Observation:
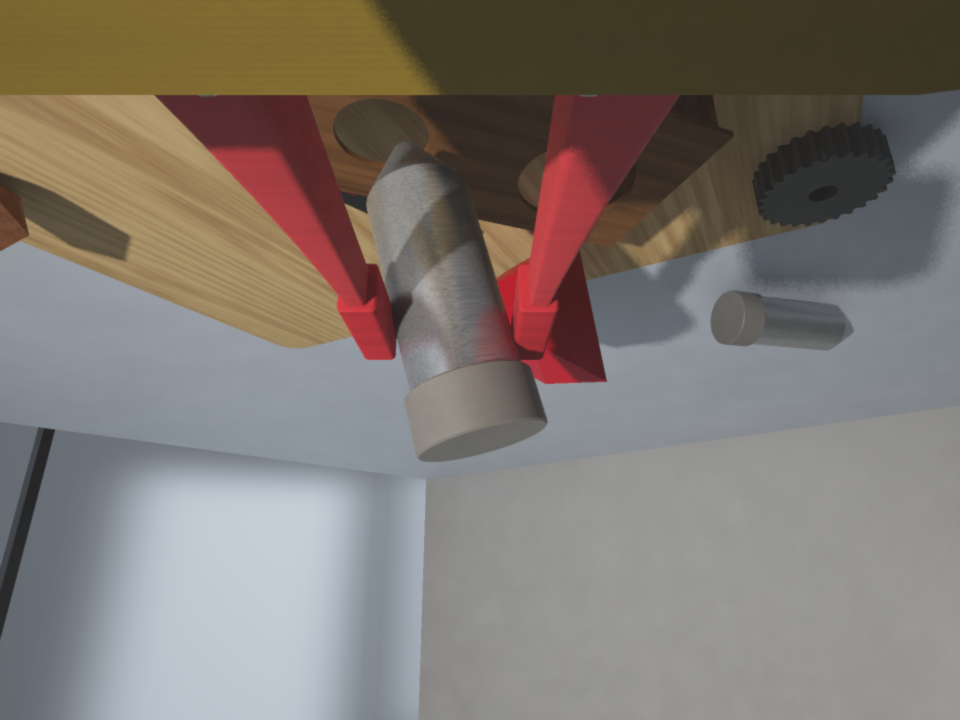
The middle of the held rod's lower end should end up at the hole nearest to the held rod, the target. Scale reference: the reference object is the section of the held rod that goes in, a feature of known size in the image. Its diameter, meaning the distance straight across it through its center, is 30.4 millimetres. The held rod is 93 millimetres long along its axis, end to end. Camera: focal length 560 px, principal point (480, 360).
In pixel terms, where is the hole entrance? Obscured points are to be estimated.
(382, 135)

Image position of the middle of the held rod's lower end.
(404, 150)

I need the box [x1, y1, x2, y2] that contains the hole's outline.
[333, 98, 429, 167]

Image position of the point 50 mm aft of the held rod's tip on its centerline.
(443, 292)

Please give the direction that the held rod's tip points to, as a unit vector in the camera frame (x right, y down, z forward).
[-0.26, -0.91, 0.32]

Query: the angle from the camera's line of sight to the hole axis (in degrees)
49°

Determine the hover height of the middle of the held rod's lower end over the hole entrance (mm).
12 mm

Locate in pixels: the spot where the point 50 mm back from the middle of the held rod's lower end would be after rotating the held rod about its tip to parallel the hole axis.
(396, 297)

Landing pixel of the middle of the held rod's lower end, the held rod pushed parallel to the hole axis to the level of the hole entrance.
(406, 119)

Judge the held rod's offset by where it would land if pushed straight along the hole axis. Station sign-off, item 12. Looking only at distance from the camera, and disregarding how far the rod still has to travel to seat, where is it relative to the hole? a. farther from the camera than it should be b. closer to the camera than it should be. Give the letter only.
b

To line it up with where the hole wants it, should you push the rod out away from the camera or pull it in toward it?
Push out

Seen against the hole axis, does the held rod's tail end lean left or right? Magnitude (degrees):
Right, 15°

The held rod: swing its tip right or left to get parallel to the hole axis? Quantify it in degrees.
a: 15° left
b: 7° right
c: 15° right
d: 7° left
c
